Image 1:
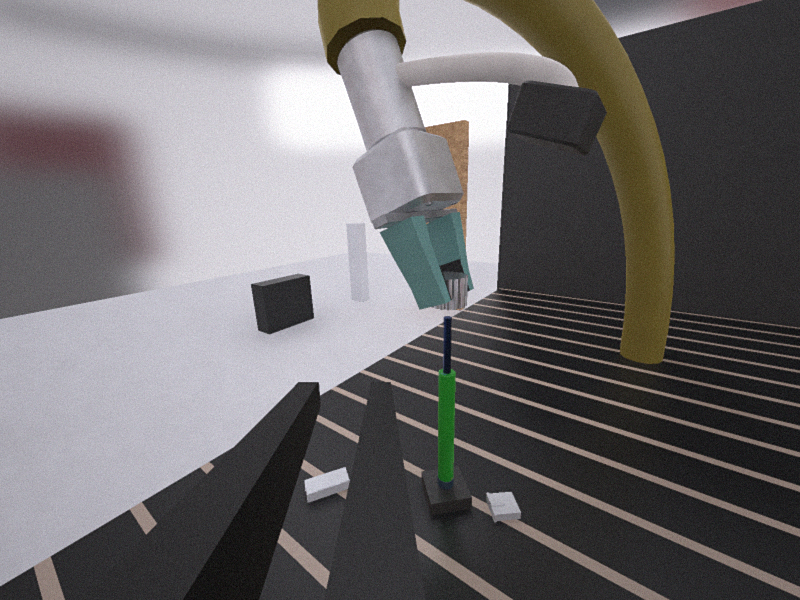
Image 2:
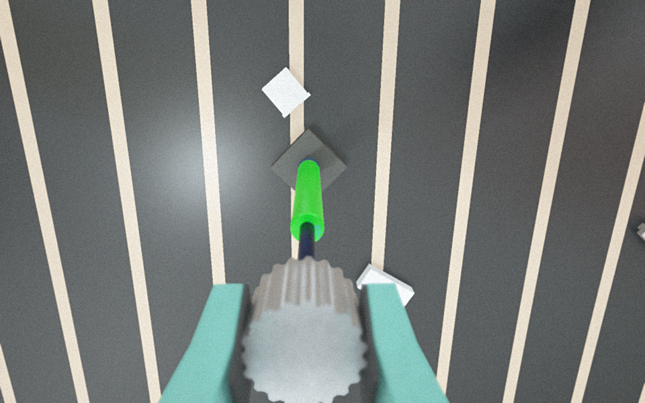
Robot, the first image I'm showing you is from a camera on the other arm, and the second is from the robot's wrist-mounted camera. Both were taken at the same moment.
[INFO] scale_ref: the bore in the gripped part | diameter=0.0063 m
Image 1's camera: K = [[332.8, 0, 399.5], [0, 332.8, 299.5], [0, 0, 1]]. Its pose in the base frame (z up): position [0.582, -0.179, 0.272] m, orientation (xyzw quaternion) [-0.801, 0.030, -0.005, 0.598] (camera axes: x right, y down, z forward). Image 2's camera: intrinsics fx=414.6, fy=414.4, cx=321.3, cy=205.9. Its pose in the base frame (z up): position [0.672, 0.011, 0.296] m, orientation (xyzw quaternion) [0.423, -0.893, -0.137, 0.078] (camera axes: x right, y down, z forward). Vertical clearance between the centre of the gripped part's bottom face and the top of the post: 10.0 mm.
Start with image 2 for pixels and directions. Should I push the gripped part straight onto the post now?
Yes. It's lined up and straight, so guide it straight on.
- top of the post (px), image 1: (447, 317)
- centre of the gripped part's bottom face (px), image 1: (447, 304)
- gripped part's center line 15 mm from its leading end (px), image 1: (448, 284)
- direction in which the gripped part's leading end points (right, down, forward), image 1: [0.03, 0.96, 0.29]
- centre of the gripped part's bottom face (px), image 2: (305, 303)
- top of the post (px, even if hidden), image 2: (305, 285)
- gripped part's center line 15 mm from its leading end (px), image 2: (304, 338)
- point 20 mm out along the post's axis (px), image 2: (304, 325)
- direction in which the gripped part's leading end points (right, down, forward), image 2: [-0.02, -0.31, 0.95]
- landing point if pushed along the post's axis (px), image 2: (305, 285)
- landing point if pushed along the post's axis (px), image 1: (447, 317)
